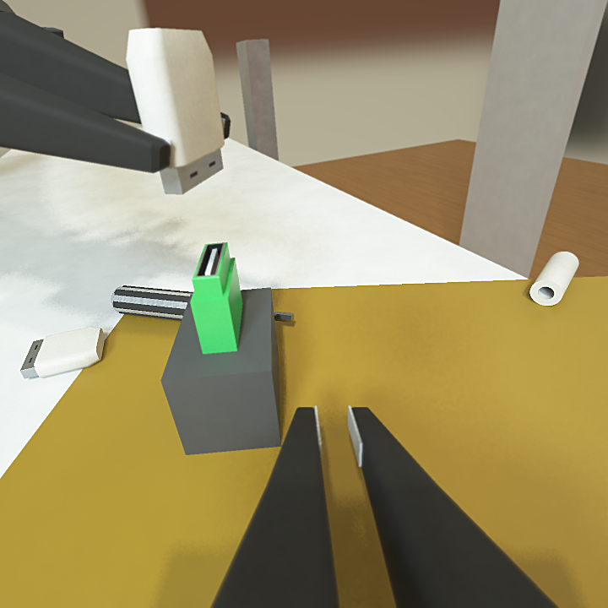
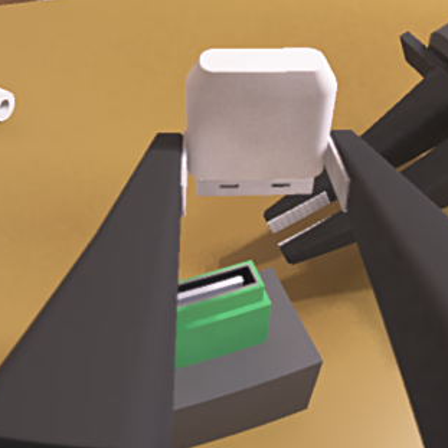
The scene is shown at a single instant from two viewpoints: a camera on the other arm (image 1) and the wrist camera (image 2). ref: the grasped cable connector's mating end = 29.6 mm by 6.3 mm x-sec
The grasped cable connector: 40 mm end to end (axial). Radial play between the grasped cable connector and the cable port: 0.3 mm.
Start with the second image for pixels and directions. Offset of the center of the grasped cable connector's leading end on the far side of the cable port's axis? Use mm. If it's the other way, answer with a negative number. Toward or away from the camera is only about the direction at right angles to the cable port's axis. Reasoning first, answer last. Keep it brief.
The second image: lower end at x=253, y=187, cable port at x=203, y=288
The first image: lower end at x=196, y=180, cable port at x=211, y=258
Let g be the gap along the axis, d the offset away from the second image's camera, and s the offset to the right in the second image
s ≈ 13.0 mm
In the second image it looks 25.9 mm out along the axis: 0.54 g + 0.84 d - 0.06 s = 25.9
In the first image it looks 25.8 mm out along the axis: 0.92 g - 0.22 d - 0.34 s = 25.8
Solving: g = 35.1 mm, d = 9.2 mm
=> 9.2

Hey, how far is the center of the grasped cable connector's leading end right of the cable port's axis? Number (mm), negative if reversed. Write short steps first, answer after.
Lower end at x=253, y=187, cable port at x=203, y=288
Gap along the axis ≈ 35.1 mm
Pushed straight in, it lands at x=248, y=264
Its miss has a component of 44.5 px right
Scale that way ≈ 3.43 px/mm
Offset = 44.5 / 3.43 = 13.0 mm
=> 13.0

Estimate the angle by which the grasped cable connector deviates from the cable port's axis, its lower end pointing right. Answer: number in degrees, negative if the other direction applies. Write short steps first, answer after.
Lower end at x=253, y=187
30 mm back along its center line: x=260, y=96
If it were straight, that would be at x=258, y=98
The difference has a component of 2.2 px right
At about 4.38 px/mm, that's 2.2 / 4.38 = 0.5 mm
Its top leans asin(0.5 / 30) = 1° that way, so its lower end points left
=> -1

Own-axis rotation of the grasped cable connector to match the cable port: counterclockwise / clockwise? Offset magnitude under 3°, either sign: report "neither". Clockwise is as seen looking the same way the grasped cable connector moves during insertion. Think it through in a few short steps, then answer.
Across its lower end, its midline runs from x=196, y=187 to x=310, y=185
Matched to the cable port, that would run from x=199, y=201 to x=304, y=173
So it's rolled about 18° clockwise
=> Counterclockwise
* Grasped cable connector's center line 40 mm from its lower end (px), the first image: x=168, y=32
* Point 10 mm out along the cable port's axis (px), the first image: x=206, y=235
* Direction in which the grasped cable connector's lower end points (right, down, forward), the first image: [0.05, 0.84, 0.55]
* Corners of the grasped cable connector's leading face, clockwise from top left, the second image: x=196, y=179, x=308, y=177, x=311, y=194, x=195, y=196
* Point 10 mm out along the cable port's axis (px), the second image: x=203, y=269
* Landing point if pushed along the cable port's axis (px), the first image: x=215, y=275

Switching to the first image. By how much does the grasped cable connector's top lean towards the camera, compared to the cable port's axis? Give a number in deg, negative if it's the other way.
1

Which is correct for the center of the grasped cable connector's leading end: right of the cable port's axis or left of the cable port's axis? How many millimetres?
Right, 0.5 mm
